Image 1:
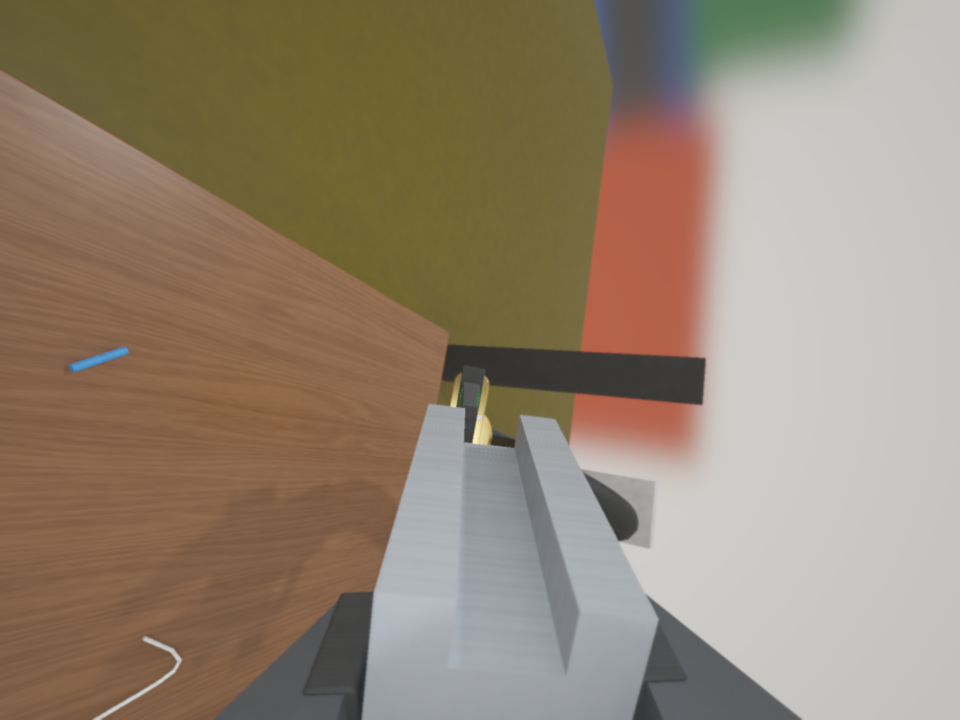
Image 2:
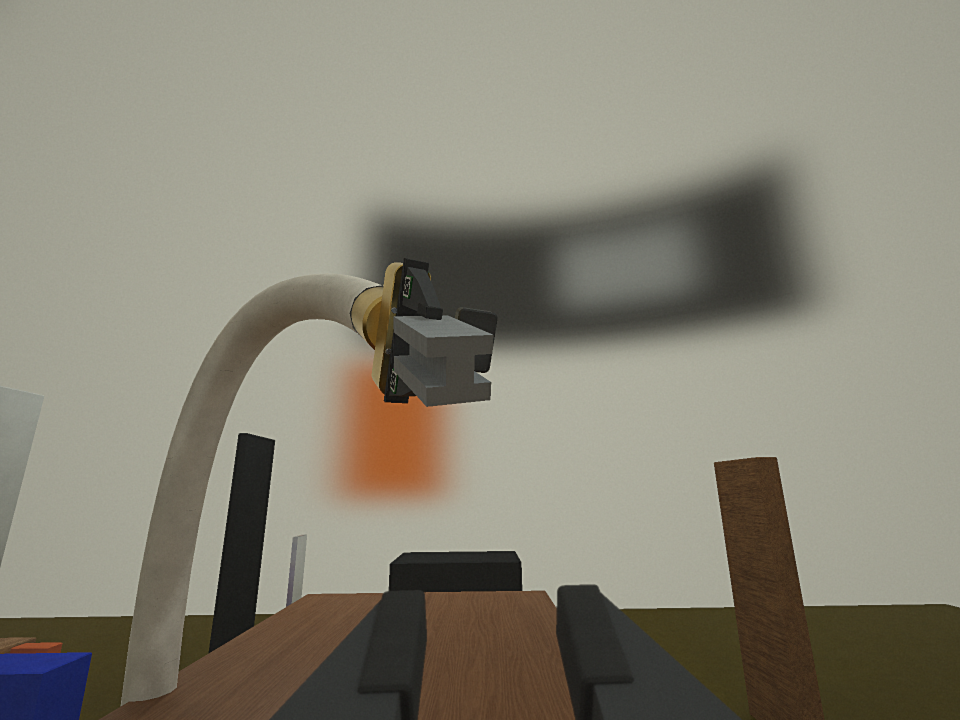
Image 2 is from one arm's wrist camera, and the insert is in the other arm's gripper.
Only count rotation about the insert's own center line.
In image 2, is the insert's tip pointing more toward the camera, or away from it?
toward
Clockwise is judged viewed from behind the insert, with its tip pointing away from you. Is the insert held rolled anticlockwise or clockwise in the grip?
clockwise
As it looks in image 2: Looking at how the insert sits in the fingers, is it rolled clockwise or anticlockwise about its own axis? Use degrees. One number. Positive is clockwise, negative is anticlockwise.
-9
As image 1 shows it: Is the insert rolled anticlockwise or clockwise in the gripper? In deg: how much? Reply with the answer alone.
9 deg clockwise
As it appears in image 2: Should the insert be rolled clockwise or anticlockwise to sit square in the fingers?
clockwise
